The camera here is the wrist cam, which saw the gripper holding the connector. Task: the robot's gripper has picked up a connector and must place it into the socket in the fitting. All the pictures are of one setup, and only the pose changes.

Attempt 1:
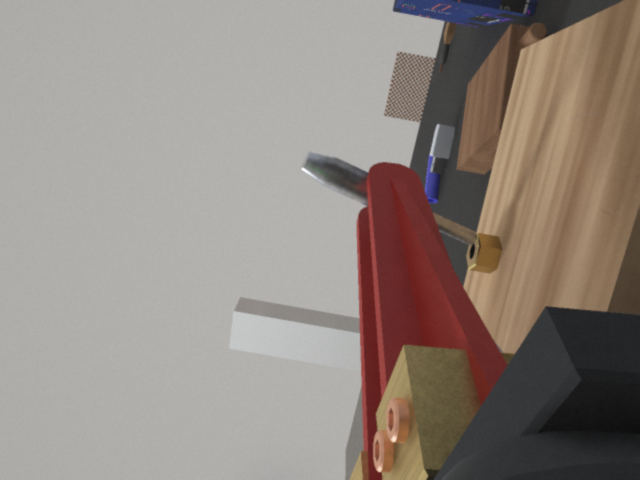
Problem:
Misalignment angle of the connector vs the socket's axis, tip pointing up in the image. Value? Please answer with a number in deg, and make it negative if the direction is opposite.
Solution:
-13.4

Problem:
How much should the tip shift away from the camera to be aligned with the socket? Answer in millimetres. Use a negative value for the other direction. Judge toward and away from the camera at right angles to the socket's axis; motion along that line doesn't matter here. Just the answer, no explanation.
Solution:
1.7

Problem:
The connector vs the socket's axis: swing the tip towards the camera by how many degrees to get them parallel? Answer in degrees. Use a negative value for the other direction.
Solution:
12.3

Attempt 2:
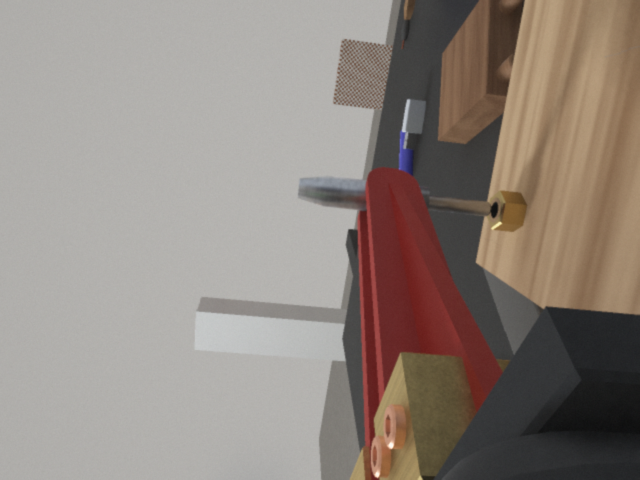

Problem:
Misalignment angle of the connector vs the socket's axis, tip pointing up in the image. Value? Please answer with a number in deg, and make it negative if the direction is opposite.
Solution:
0.0

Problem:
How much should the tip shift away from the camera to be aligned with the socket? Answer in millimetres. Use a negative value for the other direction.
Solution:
0.0

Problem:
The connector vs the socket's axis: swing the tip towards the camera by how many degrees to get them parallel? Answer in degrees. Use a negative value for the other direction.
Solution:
0.0

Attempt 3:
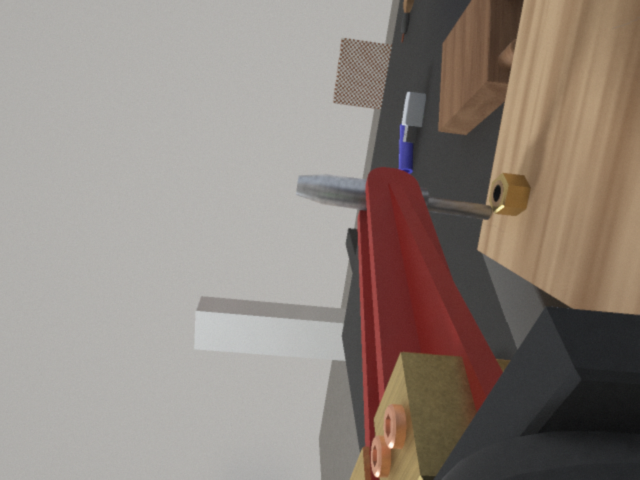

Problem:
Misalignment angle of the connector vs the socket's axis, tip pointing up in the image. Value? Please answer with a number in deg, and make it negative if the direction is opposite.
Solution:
-1.8

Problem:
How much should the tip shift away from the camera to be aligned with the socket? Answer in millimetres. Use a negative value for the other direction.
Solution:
-1.6

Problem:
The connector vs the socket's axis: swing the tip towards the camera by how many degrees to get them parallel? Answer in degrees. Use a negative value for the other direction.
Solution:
-4.3

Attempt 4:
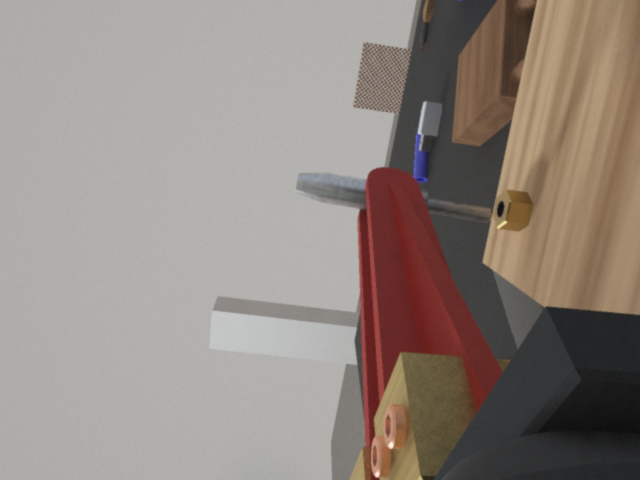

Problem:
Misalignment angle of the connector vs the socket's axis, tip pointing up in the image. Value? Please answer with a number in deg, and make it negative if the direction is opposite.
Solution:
-2.0

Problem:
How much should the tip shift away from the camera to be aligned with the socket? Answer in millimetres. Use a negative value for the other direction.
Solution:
2.7

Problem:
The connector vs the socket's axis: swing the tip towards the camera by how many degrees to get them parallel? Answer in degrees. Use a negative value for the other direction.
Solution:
-3.6

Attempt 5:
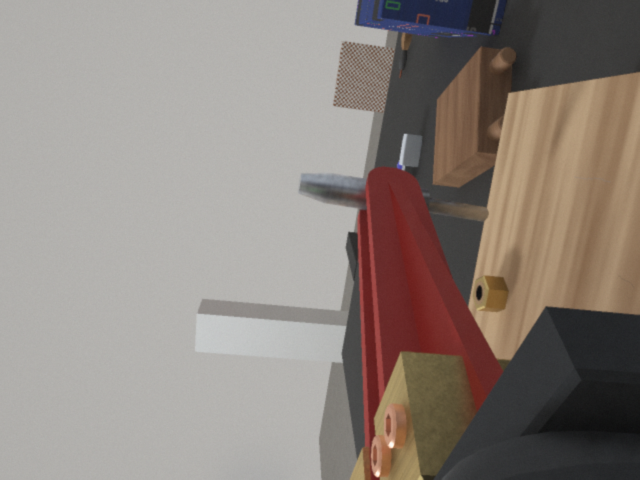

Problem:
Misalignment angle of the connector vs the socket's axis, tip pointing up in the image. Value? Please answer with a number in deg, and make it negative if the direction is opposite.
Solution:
-2.8

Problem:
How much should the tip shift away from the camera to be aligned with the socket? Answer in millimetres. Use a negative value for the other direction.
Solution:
9.9

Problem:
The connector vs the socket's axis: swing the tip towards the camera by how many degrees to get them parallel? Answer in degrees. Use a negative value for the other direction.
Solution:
2.8

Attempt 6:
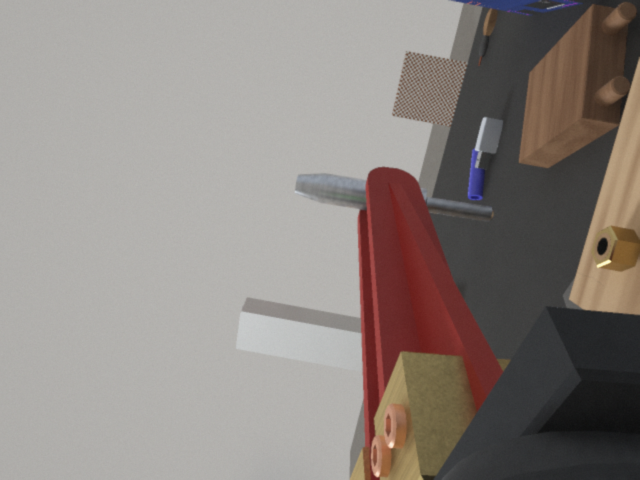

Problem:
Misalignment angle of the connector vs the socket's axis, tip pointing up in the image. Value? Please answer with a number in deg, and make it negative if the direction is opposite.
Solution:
1.6

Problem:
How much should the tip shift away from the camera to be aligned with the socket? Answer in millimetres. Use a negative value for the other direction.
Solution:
-6.6

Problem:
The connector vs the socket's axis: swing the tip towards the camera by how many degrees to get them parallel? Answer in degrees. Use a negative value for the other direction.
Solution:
-3.3

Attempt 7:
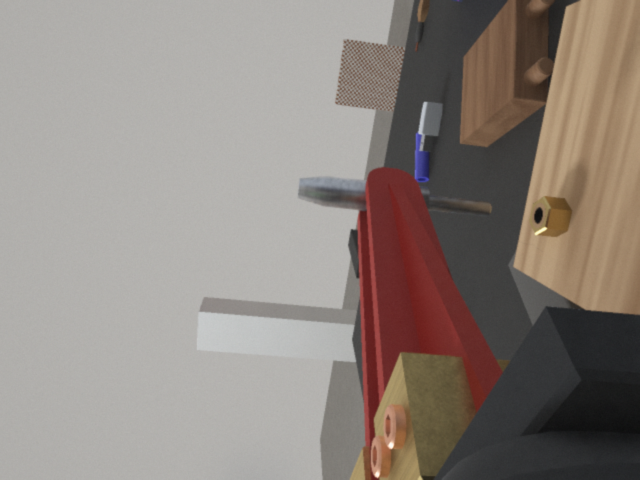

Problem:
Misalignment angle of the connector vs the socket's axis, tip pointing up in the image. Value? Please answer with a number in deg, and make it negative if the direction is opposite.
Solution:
0.0

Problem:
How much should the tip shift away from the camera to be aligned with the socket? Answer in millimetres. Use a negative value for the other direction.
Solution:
0.1

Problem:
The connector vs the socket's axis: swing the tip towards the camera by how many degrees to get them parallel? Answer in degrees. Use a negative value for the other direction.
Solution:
0.0

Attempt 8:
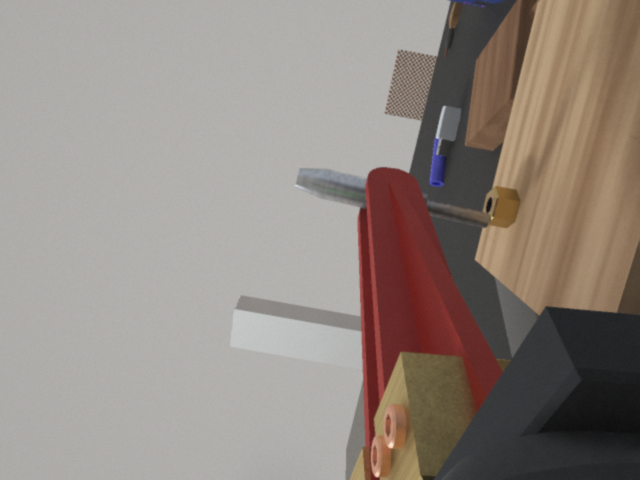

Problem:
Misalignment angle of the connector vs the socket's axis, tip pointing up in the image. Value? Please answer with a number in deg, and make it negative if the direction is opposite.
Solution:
-2.6

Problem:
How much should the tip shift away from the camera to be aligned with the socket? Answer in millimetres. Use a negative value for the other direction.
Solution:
5.6

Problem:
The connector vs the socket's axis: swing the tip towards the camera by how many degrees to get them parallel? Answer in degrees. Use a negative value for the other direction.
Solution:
-0.6
